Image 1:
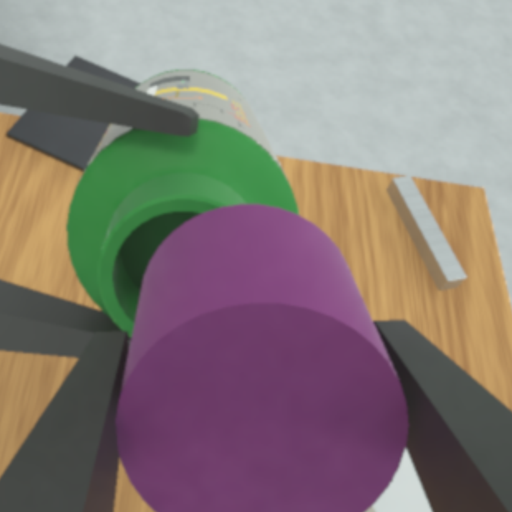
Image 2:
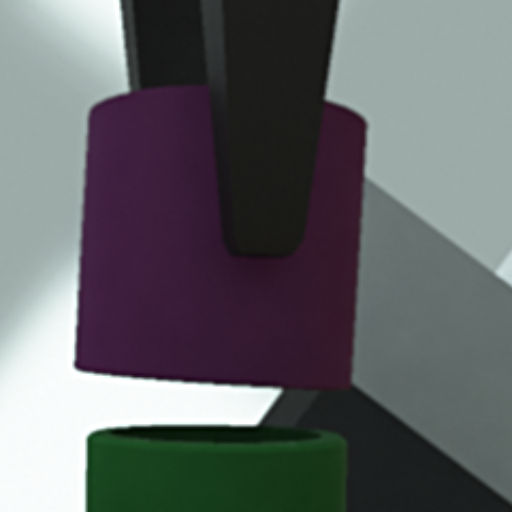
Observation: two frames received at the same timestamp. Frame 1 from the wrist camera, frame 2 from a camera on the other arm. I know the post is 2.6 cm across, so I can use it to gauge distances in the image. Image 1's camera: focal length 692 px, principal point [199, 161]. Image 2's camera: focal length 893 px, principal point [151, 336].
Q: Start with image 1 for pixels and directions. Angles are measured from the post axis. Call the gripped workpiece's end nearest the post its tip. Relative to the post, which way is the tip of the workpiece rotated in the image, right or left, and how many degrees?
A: Right, 2 degrees
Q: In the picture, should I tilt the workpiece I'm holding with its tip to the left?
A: Yes
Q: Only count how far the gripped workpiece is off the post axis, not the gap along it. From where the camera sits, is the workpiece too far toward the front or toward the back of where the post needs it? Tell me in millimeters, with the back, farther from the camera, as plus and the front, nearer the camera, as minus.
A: +2.4 mm
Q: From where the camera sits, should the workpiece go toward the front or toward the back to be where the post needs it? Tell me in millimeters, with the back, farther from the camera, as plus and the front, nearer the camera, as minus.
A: -2.4 mm
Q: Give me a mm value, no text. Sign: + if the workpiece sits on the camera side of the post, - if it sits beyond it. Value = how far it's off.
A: -2.4
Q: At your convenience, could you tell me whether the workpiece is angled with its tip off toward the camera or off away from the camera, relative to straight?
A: Toward
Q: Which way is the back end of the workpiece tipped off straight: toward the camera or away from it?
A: The back end is tipped away from the camera.
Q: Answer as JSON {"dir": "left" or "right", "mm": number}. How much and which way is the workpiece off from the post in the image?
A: {"dir": "right", "mm": 9.1}
